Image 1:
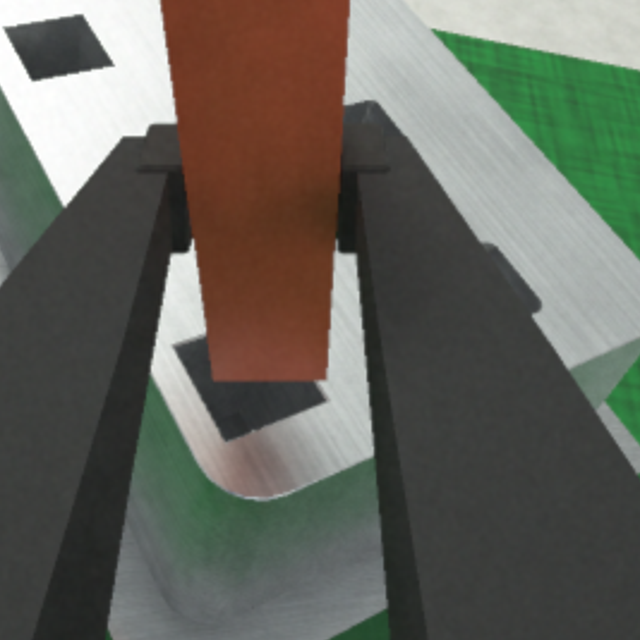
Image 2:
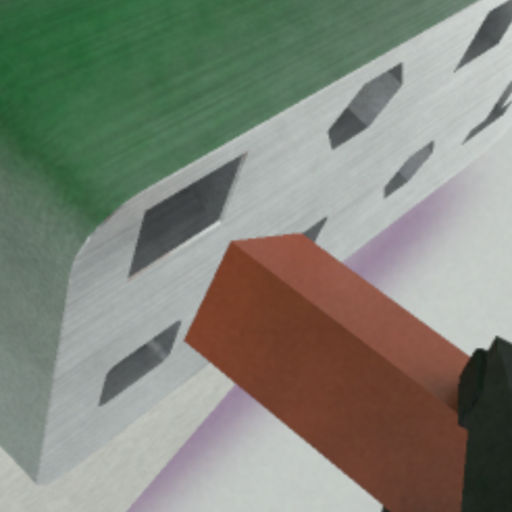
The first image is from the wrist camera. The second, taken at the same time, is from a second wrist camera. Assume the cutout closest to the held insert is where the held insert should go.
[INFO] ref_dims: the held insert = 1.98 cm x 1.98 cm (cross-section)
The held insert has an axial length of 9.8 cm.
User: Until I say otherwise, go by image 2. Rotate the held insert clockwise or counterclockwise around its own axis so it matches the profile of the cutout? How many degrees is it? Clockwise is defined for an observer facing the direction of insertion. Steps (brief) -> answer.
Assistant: Across its tip, its midline runs from (221, 330) to (267, 236)
Matched to the cutout, that would run from (241, 320) to (247, 244)
So it's rolled about 29° clockwise
So: Counterclockwise, 29°

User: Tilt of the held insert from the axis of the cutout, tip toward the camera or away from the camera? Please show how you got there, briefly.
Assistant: If it were straight, the held insert would be seen about 76° from end-on
It's seen about 63° from end-on
Its rear end leans 76 - 63 = 13° toward the camera, so its tip points away from the camera
So: Away

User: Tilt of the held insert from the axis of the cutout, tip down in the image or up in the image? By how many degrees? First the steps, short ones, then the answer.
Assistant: Tip at (244, 284)
30 mm back along its center line: (375, 386)
If it were straight, that would be at (367, 406)
The difference has a component of 19.9 px up in the image
At about 6.11 px/mm, that's 19.9 / 6.11 = 3.3 mm
Its rear end leans asin(3.3 / 30) = 6° that way, so its tip points down in the image
So: Down, 6°
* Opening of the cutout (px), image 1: (250, 372)
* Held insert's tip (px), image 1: (270, 330)
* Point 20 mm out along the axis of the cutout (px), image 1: (270, 311)
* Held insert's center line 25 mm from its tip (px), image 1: (268, 257)
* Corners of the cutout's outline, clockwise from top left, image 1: (174, 345), (272, 312), (327, 400), (226, 440)
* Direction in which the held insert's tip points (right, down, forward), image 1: [0.00, 0.60, 0.80]
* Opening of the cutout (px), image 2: (187, 217)
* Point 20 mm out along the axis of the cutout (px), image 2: (266, 295)
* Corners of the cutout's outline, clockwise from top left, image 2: (146, 211), (246, 153), (220, 222), (128, 281)
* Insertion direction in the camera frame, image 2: [-0.72, -0.69, 0.11]
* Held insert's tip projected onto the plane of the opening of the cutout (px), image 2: (180, 221)
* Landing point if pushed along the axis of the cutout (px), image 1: (254, 378)

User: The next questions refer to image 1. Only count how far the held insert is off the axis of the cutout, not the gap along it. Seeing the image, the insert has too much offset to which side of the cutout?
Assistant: The right

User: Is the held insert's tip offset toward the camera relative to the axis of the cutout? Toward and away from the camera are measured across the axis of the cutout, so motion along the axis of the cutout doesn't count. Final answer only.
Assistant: Yes

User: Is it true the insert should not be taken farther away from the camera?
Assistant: No
